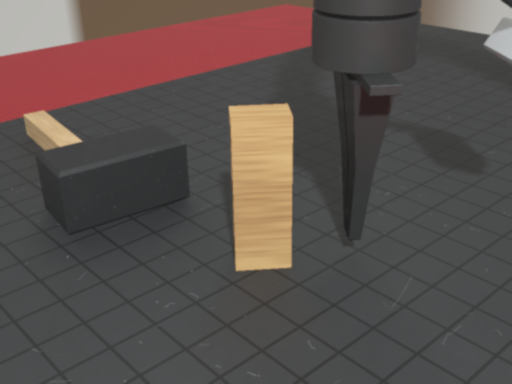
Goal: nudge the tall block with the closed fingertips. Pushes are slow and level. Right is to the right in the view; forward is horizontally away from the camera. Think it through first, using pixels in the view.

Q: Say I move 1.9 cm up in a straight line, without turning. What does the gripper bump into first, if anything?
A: Path of the gripper's tip: (352, 235) to (353, 212)
Height above the table: 1.5 cm to 3.4 cm
Nothing is in the way.
Answer: Nothing
